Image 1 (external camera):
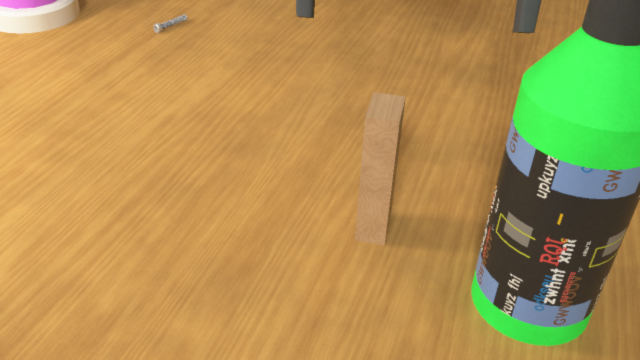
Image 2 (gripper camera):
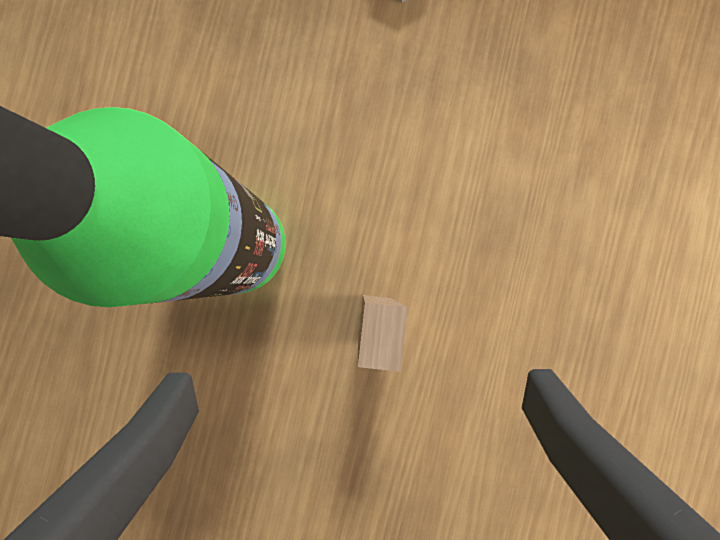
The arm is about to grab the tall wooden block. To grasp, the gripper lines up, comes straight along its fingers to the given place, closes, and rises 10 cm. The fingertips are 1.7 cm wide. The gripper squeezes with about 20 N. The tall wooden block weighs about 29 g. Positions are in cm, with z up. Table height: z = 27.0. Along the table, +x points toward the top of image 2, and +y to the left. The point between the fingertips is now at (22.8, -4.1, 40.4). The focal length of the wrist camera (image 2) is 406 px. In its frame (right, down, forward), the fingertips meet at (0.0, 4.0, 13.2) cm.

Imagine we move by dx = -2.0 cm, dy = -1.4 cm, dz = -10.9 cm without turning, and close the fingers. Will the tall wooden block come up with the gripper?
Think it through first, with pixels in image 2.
Open fingertips: (292, 376) and (473, 375)
Their height above the table: 2.6 cm
Way in: clear.
Between the pads: nothing. They close 1.0 cm to the side of it.
Answer: No.

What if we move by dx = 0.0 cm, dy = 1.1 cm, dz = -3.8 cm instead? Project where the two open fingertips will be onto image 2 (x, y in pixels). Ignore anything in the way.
(205, 368) and (460, 366)

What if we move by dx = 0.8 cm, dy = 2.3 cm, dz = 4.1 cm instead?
(22, 408) and (496, 403)

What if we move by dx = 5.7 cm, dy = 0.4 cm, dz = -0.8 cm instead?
(194, 222) and (501, 220)

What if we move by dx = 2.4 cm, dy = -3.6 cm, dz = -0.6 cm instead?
(307, 318) and (621, 315)

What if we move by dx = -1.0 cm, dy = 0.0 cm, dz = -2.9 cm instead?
(224, 398) and (494, 395)

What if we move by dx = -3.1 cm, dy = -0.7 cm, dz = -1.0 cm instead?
(225, 476) and (533, 473)

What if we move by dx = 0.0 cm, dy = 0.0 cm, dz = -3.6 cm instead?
(229, 370) and (489, 367)

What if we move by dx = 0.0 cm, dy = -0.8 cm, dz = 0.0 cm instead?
(218, 394) and (547, 390)
